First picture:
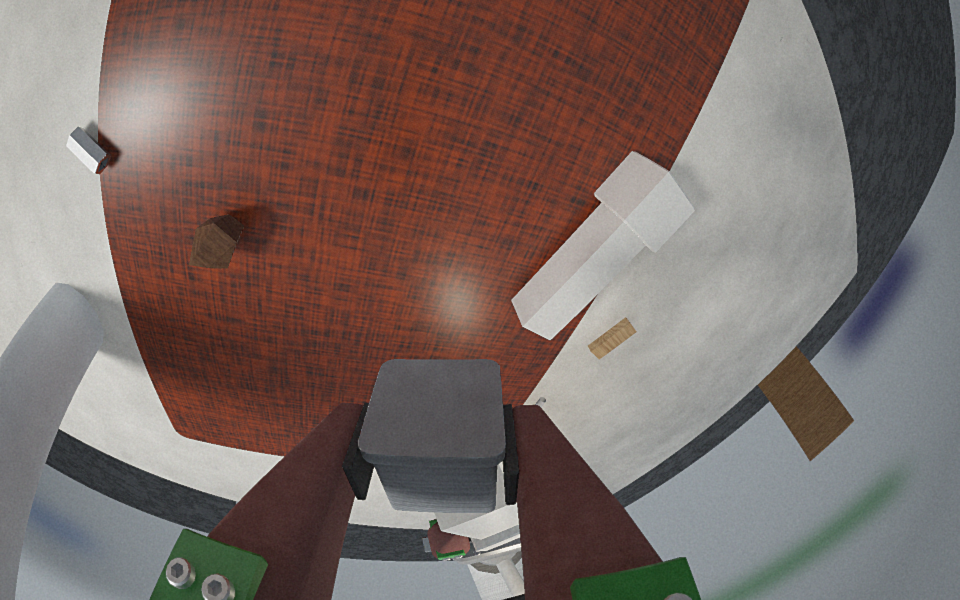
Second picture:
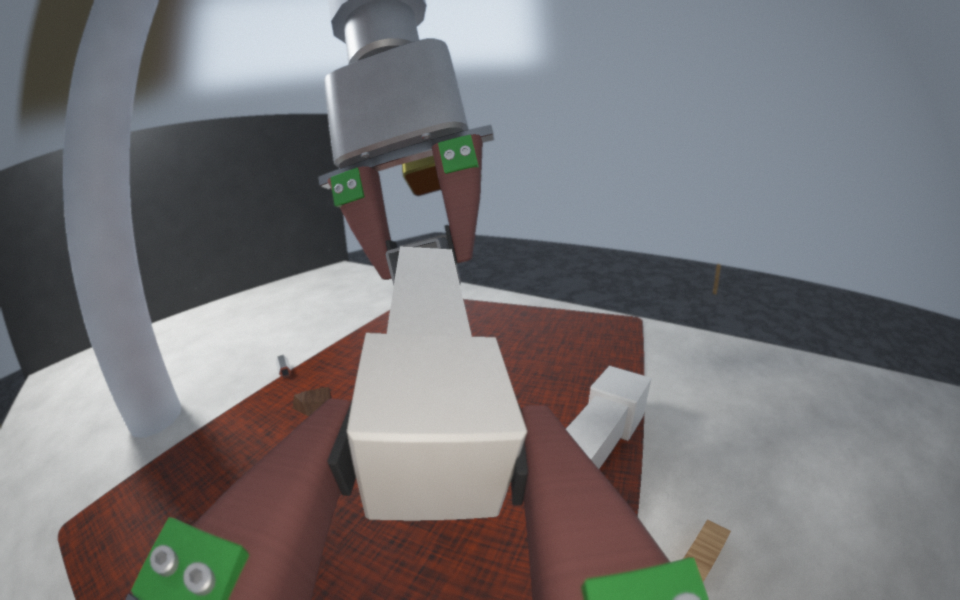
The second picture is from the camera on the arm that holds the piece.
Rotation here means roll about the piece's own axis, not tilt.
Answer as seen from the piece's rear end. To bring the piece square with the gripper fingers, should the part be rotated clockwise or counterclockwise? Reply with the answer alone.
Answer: counterclockwise
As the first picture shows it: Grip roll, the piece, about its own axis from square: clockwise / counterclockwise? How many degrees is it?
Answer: counterclockwise, 6.9°
